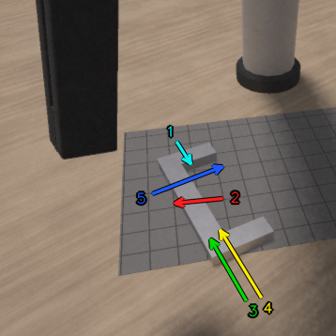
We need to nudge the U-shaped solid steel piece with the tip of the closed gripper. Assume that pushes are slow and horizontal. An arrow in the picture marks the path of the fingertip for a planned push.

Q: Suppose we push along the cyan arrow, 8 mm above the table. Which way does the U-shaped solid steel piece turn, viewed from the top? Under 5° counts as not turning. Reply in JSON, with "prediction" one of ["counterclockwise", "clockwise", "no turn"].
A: {"prediction": "no turn"}
